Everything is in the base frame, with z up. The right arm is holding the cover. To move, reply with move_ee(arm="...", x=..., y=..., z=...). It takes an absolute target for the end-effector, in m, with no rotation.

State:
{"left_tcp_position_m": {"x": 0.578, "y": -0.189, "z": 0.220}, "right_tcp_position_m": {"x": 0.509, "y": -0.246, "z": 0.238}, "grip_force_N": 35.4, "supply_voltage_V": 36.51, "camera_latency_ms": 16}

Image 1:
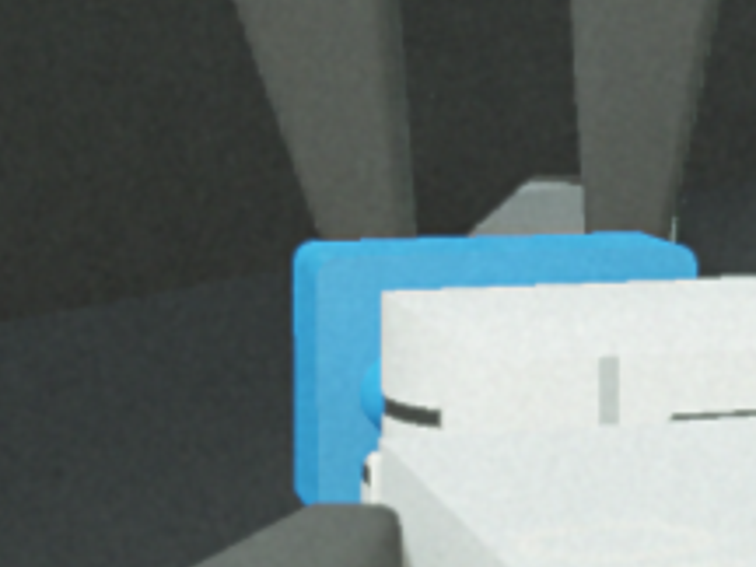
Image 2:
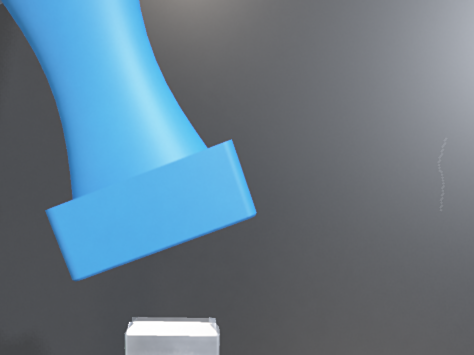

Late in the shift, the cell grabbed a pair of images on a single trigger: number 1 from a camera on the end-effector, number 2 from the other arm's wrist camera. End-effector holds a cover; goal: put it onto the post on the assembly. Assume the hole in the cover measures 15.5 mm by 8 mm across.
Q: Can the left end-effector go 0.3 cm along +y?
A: move_ee(arm="left", x=0.578, y=-0.186, z=0.220)
